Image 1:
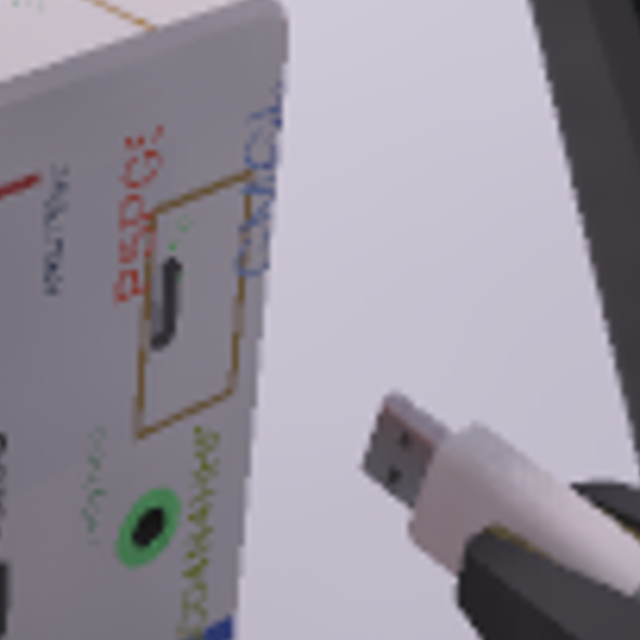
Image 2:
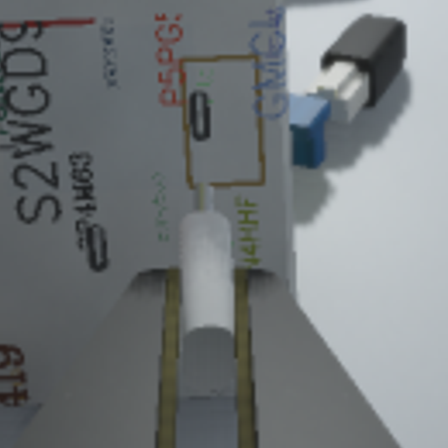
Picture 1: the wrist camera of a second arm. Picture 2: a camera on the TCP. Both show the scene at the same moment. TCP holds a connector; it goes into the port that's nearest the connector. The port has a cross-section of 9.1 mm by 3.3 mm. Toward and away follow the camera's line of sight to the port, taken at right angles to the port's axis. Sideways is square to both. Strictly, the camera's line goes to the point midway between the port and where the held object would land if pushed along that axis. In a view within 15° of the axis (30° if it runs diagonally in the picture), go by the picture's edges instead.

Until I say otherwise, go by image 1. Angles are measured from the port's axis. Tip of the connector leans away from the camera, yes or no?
No

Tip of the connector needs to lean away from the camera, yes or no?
Yes

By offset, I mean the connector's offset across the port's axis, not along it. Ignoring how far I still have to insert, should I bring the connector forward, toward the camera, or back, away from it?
I should bring it forward.

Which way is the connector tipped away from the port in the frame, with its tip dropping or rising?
rising

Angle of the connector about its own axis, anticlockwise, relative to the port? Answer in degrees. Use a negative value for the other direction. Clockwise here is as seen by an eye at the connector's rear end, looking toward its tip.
-3

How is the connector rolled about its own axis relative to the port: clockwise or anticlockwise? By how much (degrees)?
clockwise, 3°
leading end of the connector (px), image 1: (378, 430)
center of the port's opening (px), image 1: (165, 304)
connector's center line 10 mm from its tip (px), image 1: (472, 502)
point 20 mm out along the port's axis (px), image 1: (334, 403)
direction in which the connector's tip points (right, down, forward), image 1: [-0.66, -0.47, 0.58]
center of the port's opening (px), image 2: (199, 116)
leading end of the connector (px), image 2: (203, 204)
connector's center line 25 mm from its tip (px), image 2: (208, 352)
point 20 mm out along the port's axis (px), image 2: (198, 184)
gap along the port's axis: 0.0243 m
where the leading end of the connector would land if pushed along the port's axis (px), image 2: (204, 119)
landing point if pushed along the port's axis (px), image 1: (169, 308)
